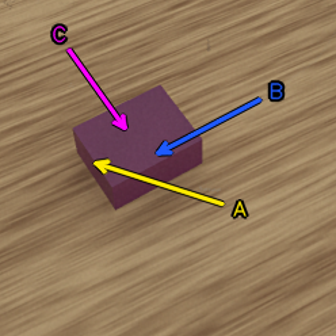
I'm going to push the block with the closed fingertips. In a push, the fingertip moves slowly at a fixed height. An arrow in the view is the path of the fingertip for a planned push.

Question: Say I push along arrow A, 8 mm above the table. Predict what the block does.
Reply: It slides, and turns clockwise by about 40° (seen from above).
